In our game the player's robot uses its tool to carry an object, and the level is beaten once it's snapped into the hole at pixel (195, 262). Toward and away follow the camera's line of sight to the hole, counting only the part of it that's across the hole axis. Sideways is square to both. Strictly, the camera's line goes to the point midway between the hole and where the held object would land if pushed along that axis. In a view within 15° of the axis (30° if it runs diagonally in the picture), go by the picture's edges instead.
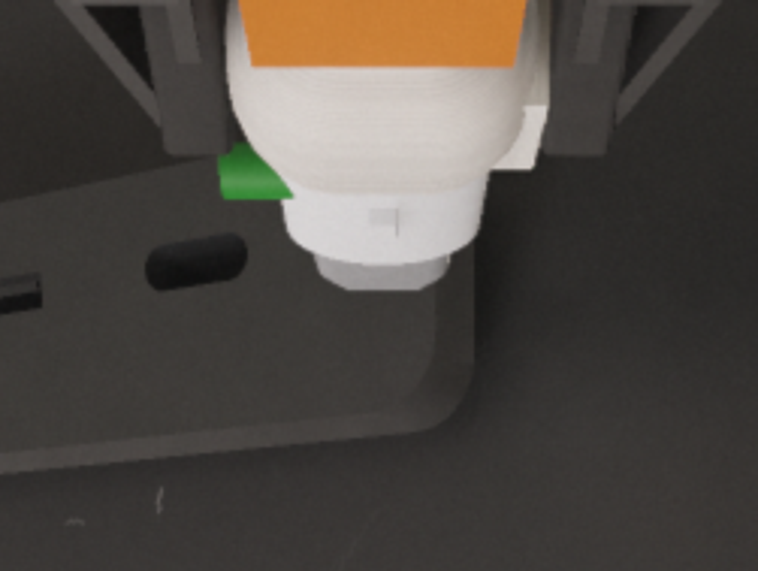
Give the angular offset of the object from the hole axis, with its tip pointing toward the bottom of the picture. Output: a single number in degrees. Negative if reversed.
+17
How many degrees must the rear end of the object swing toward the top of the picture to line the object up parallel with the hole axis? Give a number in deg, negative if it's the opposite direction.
-17
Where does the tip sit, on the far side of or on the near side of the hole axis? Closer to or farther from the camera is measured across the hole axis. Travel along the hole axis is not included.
Near side
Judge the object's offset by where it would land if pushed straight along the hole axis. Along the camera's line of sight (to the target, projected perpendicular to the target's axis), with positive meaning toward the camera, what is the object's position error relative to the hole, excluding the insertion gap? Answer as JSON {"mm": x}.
{"mm": 28.9}
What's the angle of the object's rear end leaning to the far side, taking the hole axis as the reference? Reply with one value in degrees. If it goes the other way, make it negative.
-17
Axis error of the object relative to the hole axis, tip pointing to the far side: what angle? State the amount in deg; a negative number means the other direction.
+17
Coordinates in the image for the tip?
[382, 273]
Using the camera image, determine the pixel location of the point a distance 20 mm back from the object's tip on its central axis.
[382, 193]
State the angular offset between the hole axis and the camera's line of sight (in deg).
35°
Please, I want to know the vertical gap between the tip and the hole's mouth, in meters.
0.0060 m
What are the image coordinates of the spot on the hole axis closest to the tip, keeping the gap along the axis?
[170, 249]
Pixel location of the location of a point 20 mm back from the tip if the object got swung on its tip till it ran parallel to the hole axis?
[310, 218]
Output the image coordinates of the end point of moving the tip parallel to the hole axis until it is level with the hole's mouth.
[401, 286]
